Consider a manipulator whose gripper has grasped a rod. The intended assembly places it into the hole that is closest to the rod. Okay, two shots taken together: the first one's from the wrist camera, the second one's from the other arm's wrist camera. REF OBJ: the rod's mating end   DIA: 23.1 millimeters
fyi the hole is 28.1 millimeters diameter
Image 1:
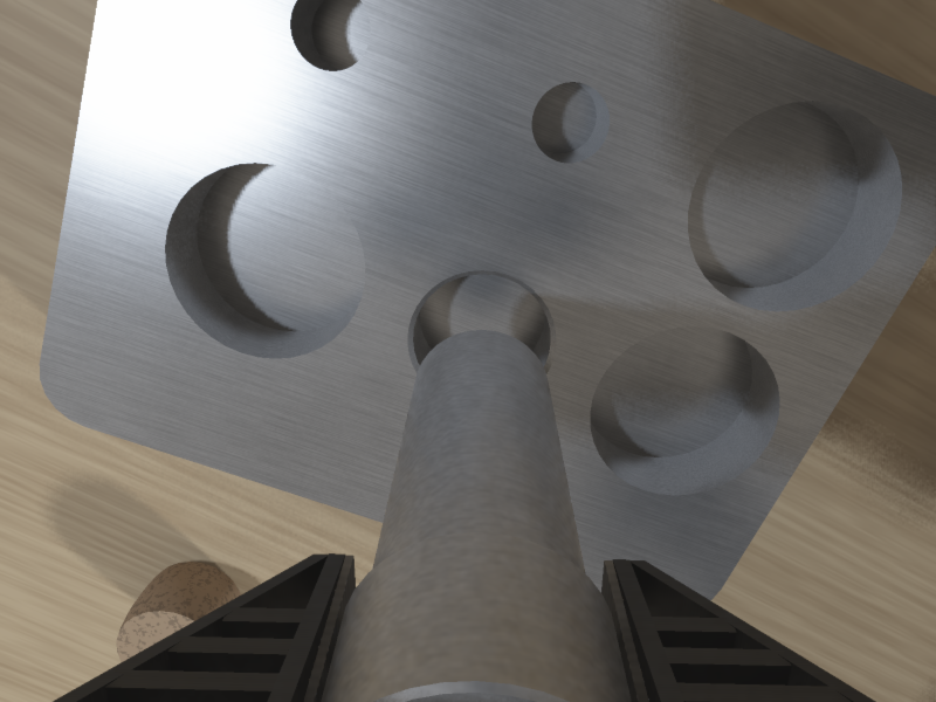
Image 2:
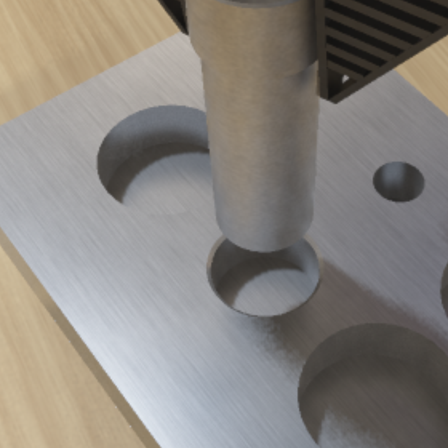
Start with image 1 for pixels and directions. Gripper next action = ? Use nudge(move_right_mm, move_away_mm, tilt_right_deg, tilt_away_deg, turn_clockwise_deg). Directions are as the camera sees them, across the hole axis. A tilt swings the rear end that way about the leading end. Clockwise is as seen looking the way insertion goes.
nudge(-0.1, -0.1, 0, 0, 0)
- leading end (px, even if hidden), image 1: (481, 388)
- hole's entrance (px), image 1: (481, 342)
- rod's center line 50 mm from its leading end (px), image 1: (478, 580)
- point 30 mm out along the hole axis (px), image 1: (480, 407)
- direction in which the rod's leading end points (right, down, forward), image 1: [0.02, -0.37, 0.93]
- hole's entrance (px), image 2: (265, 266)
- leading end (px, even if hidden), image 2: (264, 215)
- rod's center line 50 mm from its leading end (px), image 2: (261, 65)
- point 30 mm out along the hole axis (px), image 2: (264, 195)
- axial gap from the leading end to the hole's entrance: 22 mm
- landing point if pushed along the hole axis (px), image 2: (265, 266)
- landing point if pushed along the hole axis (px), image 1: (482, 343)
